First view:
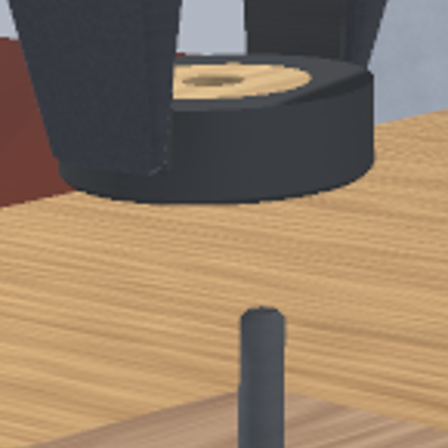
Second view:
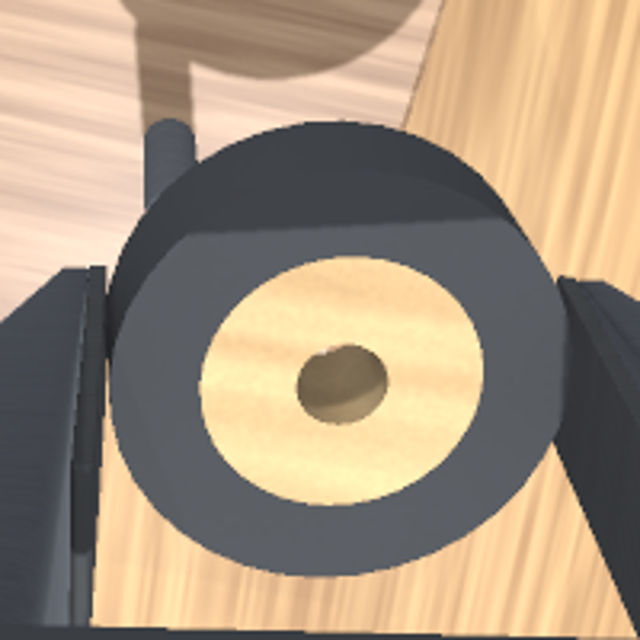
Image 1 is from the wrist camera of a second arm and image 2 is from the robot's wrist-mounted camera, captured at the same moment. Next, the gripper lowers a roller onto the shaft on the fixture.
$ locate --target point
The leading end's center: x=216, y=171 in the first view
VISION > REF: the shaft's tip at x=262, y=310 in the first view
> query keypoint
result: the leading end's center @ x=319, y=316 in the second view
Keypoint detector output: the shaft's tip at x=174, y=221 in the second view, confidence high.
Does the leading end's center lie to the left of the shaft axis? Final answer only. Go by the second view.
No
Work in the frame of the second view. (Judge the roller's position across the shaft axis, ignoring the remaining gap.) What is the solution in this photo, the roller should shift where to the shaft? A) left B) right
A
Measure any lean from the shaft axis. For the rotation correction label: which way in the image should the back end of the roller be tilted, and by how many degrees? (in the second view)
Left, 3°
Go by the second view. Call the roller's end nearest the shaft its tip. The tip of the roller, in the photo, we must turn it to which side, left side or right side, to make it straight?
right
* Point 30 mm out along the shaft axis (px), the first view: x=264, y=68
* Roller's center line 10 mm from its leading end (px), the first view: x=213, y=87
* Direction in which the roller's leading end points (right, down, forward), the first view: [0.04, 0.95, 0.32]
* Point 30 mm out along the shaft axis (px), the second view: x=184, y=388
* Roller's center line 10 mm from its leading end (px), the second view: x=340, y=379
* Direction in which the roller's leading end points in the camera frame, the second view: [-0.06, -0.33, 0.94]
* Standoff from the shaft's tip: 19.2 mm
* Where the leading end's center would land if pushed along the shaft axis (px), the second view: x=296, y=218
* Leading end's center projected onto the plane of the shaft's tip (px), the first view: x=215, y=330
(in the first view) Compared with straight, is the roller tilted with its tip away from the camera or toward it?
It's tilted with its tip away from the camera.
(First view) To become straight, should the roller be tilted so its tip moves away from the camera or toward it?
It should be tilted so its tip moves toward the camera.
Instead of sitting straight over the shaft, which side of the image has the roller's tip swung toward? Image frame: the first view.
Right
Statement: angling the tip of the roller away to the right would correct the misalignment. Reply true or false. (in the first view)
false
